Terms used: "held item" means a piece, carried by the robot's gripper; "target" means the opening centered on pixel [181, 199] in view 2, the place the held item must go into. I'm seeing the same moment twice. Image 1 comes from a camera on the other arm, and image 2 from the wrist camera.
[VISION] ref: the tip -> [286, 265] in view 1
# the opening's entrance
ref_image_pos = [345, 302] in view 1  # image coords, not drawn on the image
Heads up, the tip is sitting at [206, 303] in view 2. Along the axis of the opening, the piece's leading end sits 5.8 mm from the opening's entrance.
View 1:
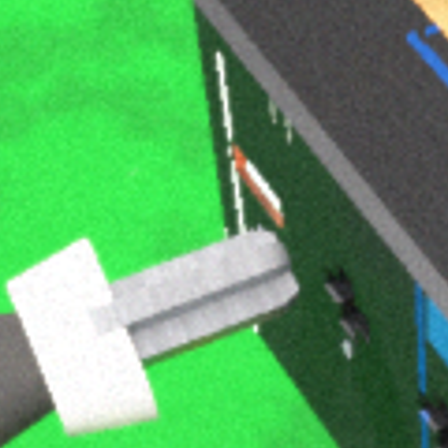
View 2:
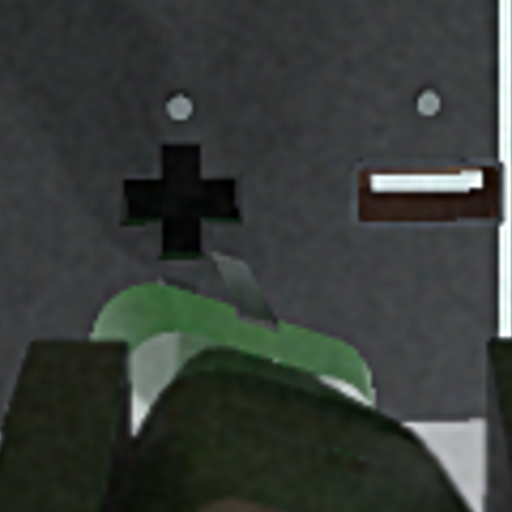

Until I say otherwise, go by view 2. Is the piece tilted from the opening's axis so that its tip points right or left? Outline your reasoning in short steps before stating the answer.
Tip at [206, 303]
30 mm back along its center line: [251, 415]
If it were straight, that would be at [201, 444]
The difference has a component of 48.1 px right
At about 14.82 px/mm, that's 48.1 / 14.82 = 3.2 mm
Its tail end leans asin(3.2 / 30) = 6° that way, so its tip points left
Answer: Left
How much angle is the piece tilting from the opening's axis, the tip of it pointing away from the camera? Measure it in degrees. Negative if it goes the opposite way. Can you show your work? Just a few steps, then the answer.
Tip at [206, 303]
30 mm back along its center line: [251, 415]
If it were straight, that would be at [201, 444]
The difference has a component of 29.8 px towards the camera
At about 14.44 px/mm, that's 29.8 / 14.44 = 2.1 mm
Its tail end leans asin(2.1 / 30) = 4° that way, so its tip points away from the camera
Answer: 4
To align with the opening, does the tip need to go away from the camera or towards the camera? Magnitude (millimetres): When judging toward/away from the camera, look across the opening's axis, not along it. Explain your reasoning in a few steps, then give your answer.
View 2: tip at [206, 303], opening at [181, 199]
View 1: tip at [286, 265], opening at [345, 302]
Let g be the gap along the axis, d the offset away from view 2's camera, and s the offset to the right in view 2
s ≈ 2.7 mm
In view 2 it looks 8.4 mm out along the axis: 0.26 g + 0.97 d - 0.03 s = 8.4
In view 1 it looks 4.2 mm out along the axis: 0.96 g - 0.24 d + 0.16 s = 4.2
Solving: g = 5.7 mm, d = 7.2 mm
Answer: Towards, 7.2 mm
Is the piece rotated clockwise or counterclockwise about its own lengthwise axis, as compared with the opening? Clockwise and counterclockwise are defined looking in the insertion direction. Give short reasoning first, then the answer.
Across its tip, its midline runs from [166, 290] to [246, 316]
Matched to the opening, that would run from [164, 305] to [249, 301]
So it's rolled about 20° clockwise
Answer: Clockwise
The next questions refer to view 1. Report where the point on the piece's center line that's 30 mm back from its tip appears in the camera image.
[24, 365]
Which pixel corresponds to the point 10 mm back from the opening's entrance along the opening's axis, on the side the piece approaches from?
[266, 337]
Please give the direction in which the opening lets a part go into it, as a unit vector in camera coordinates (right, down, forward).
[0.86, -0.40, 0.32]
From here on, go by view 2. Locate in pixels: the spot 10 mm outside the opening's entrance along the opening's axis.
[178, 231]
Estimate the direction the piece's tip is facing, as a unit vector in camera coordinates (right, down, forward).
[-0.15, -0.01, 0.99]
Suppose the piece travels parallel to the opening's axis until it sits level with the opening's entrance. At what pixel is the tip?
[207, 282]
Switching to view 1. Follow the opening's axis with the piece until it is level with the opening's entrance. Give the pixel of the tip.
[332, 245]
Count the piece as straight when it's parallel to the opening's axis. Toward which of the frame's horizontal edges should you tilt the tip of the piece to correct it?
Toward the top edge
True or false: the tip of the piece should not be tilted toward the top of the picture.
False
